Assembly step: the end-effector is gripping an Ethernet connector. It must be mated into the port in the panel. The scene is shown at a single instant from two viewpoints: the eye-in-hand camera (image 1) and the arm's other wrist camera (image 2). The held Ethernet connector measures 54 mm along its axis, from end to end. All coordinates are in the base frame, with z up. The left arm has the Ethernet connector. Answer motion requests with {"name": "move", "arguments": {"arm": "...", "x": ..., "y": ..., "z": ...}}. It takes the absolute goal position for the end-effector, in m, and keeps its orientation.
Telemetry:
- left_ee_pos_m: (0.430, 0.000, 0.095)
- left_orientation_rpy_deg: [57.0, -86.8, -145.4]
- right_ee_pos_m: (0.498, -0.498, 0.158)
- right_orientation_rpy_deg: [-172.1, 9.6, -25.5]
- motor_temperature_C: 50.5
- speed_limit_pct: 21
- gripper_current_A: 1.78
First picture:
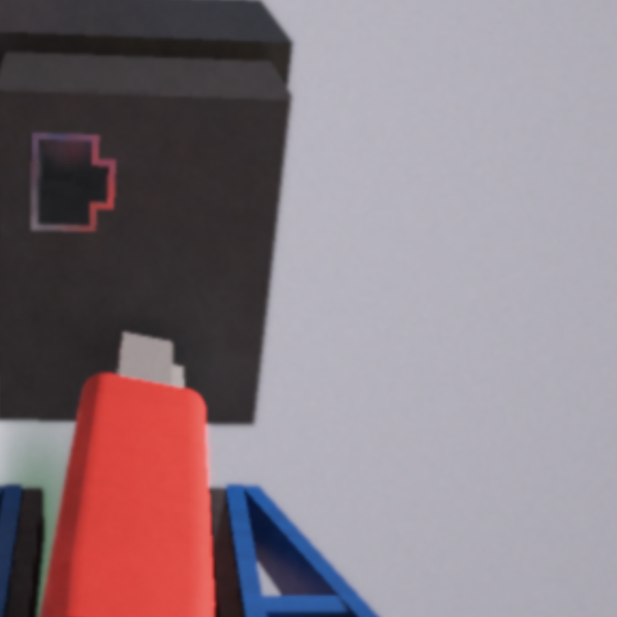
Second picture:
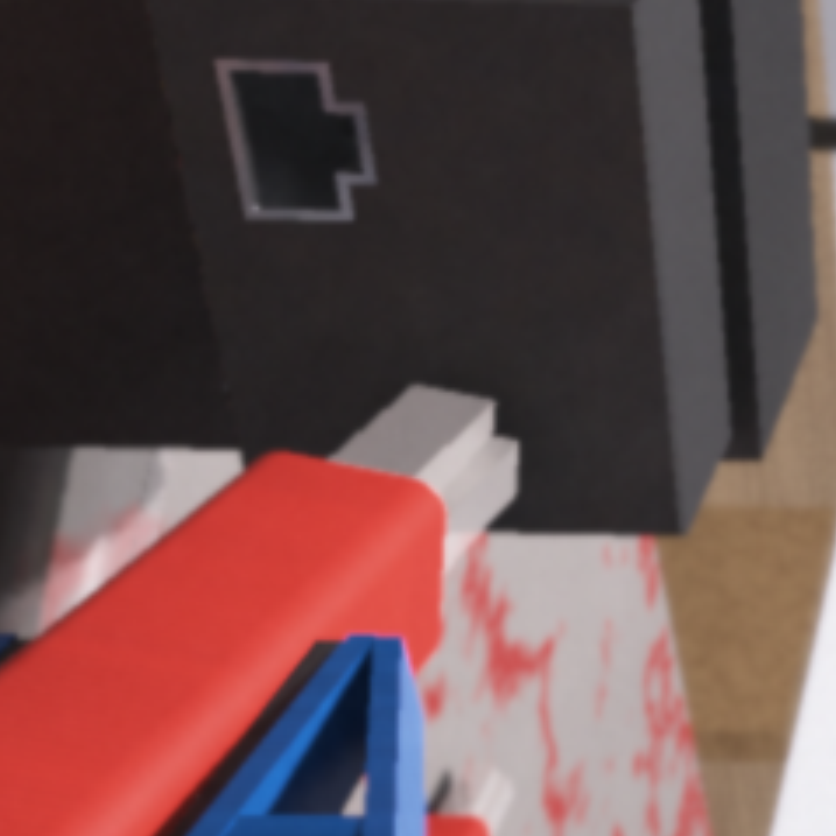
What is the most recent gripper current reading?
1.78 A
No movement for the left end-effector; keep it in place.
{"name": "move", "arguments": {"arm": "left", "x": 0.430, "y": 0.000, "z": 0.095}}
